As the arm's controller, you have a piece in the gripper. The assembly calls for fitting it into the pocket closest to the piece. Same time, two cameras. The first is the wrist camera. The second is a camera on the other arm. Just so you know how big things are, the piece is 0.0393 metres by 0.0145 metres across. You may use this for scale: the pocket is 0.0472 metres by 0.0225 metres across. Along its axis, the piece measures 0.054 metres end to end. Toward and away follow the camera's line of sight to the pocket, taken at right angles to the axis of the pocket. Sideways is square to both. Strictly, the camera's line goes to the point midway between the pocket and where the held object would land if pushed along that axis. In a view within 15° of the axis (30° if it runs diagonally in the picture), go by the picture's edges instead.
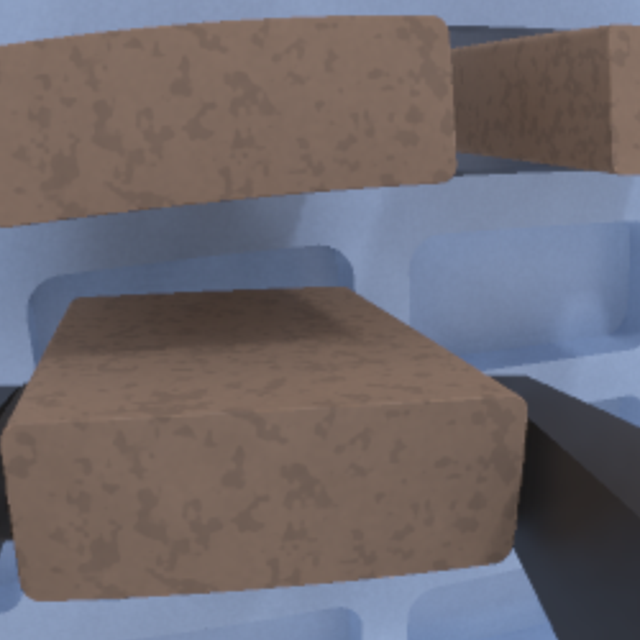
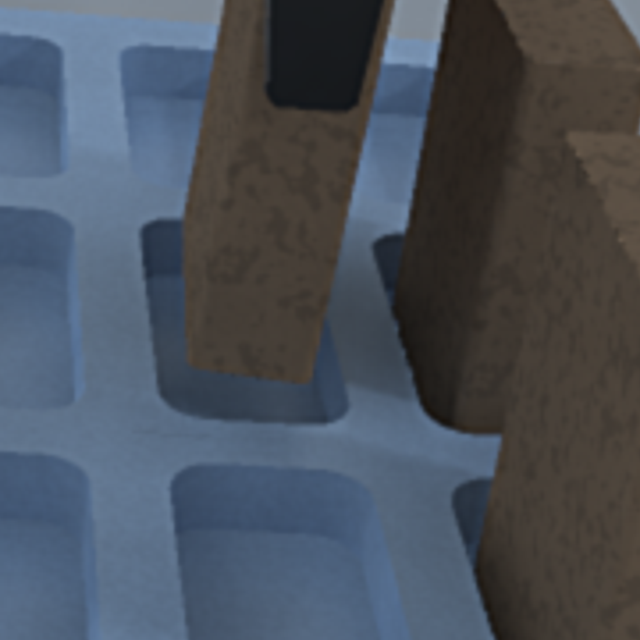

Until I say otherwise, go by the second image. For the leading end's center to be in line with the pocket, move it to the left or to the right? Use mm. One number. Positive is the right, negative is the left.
-0.2
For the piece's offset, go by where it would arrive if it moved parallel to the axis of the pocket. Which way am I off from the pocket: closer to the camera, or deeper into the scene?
Closer to the camera.
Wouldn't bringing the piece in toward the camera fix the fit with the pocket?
No
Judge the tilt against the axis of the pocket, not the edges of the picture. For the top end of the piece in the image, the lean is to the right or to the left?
right
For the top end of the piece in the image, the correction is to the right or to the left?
left
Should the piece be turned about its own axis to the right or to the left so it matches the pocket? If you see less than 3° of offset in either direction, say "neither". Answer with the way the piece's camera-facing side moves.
right
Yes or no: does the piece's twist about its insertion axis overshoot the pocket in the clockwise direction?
Yes
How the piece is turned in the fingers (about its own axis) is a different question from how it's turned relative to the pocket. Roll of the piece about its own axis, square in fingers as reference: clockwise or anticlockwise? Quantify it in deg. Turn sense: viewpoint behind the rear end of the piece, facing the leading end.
0°
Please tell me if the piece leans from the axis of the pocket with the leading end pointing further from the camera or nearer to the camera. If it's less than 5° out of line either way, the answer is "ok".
ok
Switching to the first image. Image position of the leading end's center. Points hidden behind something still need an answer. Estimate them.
(213, 342)
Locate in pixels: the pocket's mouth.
(197, 336)
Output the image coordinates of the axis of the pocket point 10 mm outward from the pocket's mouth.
(205, 356)
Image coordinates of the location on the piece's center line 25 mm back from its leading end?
(233, 392)
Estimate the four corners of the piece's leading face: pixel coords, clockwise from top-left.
(68, 297), (352, 285), (350, 385), (75, 399)
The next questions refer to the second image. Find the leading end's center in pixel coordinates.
(242, 295)
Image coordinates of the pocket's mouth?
(238, 313)
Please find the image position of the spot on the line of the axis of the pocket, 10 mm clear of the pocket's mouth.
(248, 243)
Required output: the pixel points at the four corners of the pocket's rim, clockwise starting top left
(137, 215), (303, 226), (356, 428), (161, 416)
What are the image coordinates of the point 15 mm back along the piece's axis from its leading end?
(265, 185)
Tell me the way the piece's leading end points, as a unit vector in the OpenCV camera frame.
[-0.17, 0.91, 0.37]
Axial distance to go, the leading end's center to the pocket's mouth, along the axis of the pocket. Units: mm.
3.7 mm
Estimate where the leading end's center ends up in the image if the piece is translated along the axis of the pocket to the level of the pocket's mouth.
(238, 321)
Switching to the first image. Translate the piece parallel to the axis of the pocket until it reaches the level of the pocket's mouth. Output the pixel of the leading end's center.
(210, 335)
